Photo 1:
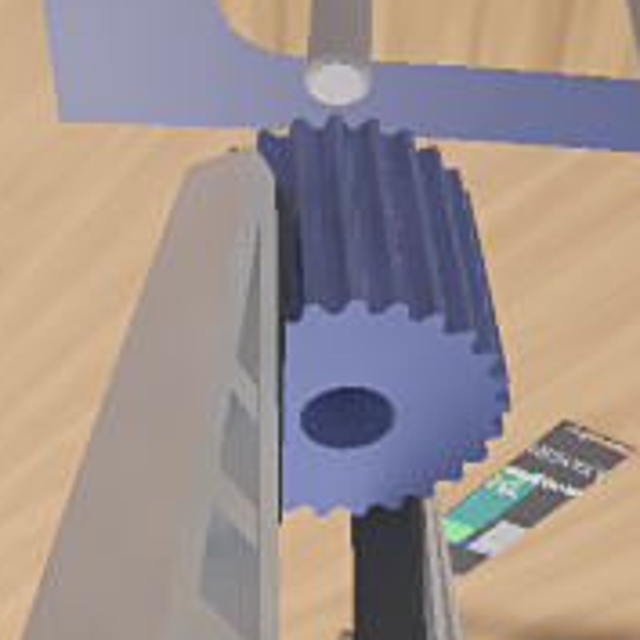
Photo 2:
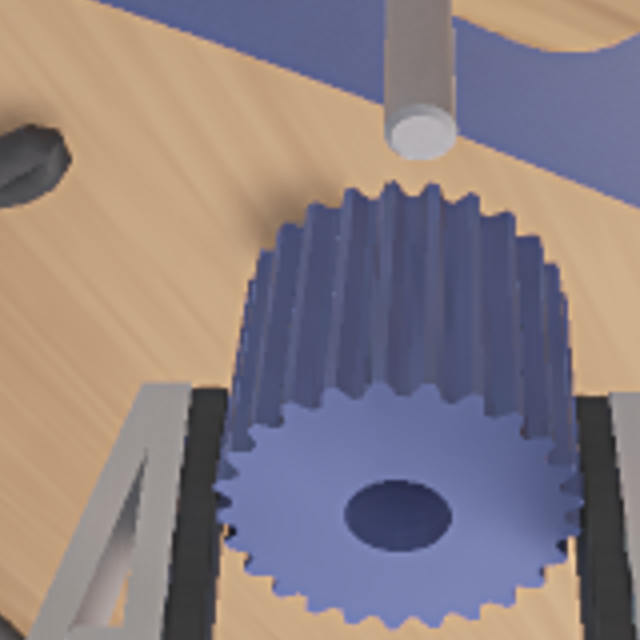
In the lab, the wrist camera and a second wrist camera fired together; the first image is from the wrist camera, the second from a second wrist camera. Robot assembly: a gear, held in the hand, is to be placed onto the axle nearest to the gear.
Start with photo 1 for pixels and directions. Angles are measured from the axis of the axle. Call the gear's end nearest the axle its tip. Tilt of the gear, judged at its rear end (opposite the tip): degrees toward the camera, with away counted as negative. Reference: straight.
5°

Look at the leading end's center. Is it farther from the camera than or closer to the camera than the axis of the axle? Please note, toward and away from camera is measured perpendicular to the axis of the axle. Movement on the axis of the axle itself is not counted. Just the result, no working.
Closer

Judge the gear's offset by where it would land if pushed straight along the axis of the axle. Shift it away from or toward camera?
Away

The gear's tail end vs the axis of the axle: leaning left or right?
Right
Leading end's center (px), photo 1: (329, 230)
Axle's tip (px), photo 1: (337, 84)
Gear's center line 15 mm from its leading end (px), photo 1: (343, 373)
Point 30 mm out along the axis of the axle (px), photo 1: (325, 346)
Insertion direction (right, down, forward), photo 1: [0.04, -0.79, 0.61]
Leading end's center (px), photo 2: (406, 312)
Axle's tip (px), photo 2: (420, 138)
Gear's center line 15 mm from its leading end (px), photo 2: (400, 467)
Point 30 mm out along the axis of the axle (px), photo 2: (423, 435)
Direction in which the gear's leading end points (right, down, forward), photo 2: [0.03, -0.73, 0.68]
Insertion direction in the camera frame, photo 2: [0.00, -0.81, 0.59]
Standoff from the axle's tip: 19.4 mm
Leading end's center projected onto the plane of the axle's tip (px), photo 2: (406, 133)
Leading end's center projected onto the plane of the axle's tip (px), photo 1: (337, 73)

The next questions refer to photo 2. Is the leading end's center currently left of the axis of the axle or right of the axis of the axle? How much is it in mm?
Left, 1.1 mm
